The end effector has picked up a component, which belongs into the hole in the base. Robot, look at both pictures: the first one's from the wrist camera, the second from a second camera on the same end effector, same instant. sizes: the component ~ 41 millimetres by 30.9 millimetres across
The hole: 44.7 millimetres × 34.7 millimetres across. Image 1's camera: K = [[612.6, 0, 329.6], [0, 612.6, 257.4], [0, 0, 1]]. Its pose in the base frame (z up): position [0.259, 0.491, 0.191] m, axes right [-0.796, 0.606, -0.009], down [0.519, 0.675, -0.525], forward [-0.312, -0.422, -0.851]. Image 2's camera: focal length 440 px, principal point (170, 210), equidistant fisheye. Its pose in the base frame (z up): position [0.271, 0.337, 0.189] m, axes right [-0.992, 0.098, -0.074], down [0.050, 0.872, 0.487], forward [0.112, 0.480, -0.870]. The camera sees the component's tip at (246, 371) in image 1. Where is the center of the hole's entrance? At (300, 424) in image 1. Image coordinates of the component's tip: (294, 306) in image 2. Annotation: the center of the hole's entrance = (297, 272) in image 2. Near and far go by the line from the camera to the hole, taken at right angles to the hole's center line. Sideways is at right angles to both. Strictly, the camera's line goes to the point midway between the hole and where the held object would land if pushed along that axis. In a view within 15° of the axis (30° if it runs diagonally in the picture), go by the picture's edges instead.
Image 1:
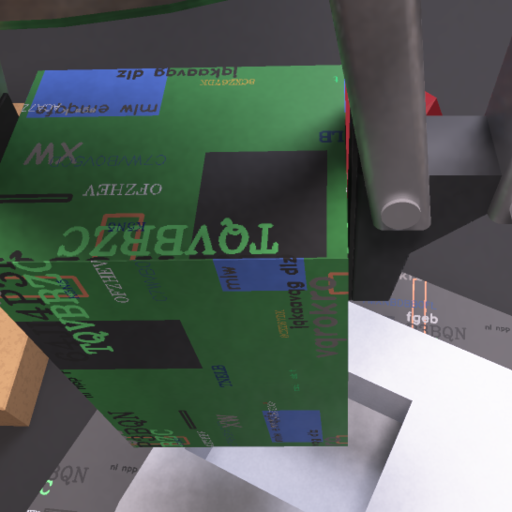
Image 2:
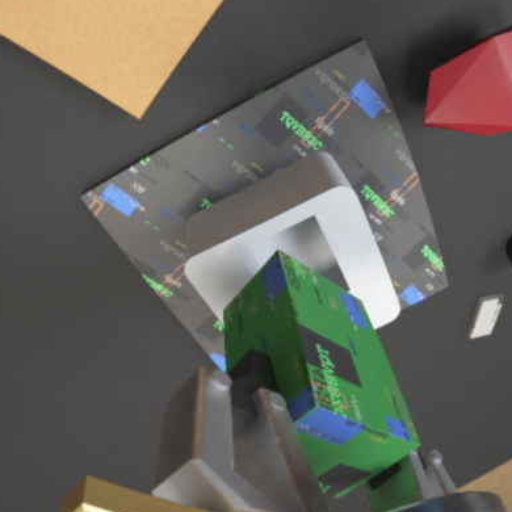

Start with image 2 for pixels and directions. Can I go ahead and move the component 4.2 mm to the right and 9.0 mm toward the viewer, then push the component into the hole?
No. That move goes the wrong way. Swing the component's rear end 2 degrees away from the viewer, pivoting on its leading end. Turn it 26 degrees clockwise, as seen from its rear end. Move the component 4.2 mm to the right and 9.0 mm away from the viewer. Then slide it straight in.
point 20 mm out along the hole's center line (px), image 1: (296, 397)
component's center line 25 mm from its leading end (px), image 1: (226, 312)
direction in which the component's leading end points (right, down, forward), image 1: [0.02, 0.56, 0.83]
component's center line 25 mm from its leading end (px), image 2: (306, 355)
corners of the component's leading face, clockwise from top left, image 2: (277, 248), (361, 300), (306, 352), (222, 310)
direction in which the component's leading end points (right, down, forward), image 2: [0.06, -0.45, 0.89]
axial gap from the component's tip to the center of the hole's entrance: 29.4 mm
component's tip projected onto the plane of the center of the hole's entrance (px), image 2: (283, 258)
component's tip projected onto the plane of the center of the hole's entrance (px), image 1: (261, 415)
